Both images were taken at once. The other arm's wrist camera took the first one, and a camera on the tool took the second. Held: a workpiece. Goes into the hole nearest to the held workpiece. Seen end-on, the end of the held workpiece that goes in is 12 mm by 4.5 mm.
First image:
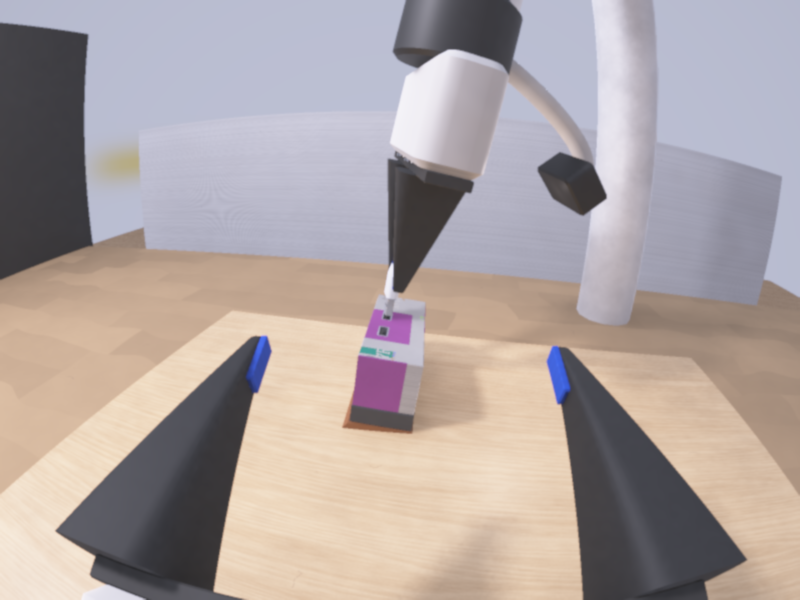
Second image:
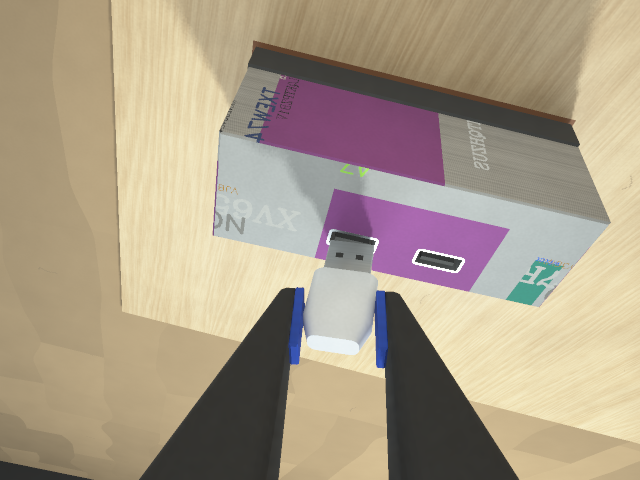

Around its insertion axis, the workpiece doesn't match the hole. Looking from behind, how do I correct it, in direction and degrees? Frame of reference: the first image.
Clockwise by 11°
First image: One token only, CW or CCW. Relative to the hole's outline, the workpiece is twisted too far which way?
CCW
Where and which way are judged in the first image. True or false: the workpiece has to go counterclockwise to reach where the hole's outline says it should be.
False.
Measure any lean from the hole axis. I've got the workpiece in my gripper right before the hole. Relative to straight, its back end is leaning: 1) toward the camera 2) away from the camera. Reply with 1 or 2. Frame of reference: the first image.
2
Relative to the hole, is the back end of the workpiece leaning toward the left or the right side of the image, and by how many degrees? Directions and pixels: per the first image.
Toward the right side, 2 degrees
